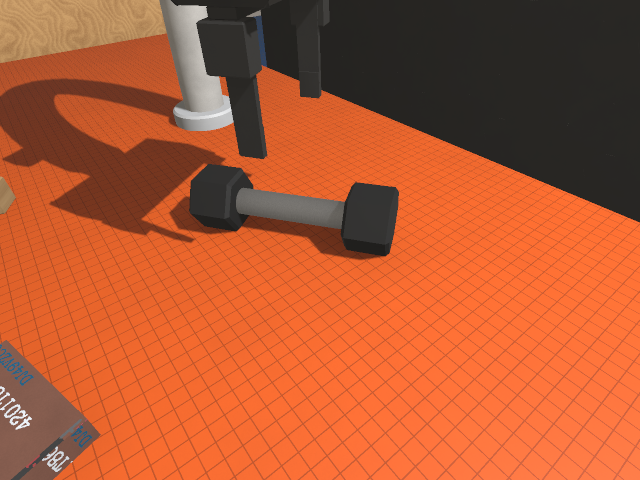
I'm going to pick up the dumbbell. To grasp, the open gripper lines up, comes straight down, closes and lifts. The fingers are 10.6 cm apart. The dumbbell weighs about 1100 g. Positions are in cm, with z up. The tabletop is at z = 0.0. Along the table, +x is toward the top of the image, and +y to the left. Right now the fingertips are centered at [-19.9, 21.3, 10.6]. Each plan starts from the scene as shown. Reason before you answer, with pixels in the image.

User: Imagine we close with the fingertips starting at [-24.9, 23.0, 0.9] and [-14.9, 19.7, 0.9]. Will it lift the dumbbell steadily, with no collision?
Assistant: Open fingertips: [271, 262] and [314, 193]
Their height above the table: 0.9 cm
Way in: clear.
The fingers overlap it by 2.9 cm from their tips.
Width at the pads: 2.4 cm
Once gripped, the pads press on it head-on.
Weight: about 1100 g
Center of mass: [293, 208], 0.1 cm horizontally from the middle of where it's gripped
The pads can hold that.
Answer: Yes

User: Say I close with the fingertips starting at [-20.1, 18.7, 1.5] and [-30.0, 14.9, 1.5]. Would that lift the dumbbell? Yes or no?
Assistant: Open fingertips: [323, 219] and [379, 302]
Their height above the table: 1.5 cm
Way in: a finger hits the dumbbell at [315, 200].
Answer: No

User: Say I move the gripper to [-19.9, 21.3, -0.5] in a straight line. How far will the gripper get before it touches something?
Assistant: Path of the gripper's tip: [286, 122] to [296, 236]
Height above the table: 10.6 cm to -0.5 cm
After 10.7 cm, a finger hits the table at [307, 199].
Answer: About 10.7 cm

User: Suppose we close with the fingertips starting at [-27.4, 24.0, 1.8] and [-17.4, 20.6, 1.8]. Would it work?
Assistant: Open fingertips: [254, 276] and [303, 200]
Their height above the table: 1.8 cm
Way in: clear.
The fingers overlap it by 1.9 cm from their tips.
Width at the pads: 2.3 cm
Once gripped, the pads press on it head-on.
Weight: about 1100 g
Center of mass: [293, 208], 0.1 cm horizontally from the middle of where it's gripped
The pads can hold that.
Answer: Yes

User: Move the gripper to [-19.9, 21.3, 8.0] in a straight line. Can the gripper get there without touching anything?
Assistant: Path of the gripper's tip: [286, 122] to [288, 153]
Height above the table: 10.6 cm to 8.0 cm
Nothing is in the way.
Answer: Yes

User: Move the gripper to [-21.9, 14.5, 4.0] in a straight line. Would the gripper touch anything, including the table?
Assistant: Path of the gripper's tip: [286, 122] to [374, 207]
Height above the table: 10.6 cm to 4.0 cm
Nothing is in the way.
Answer: No.
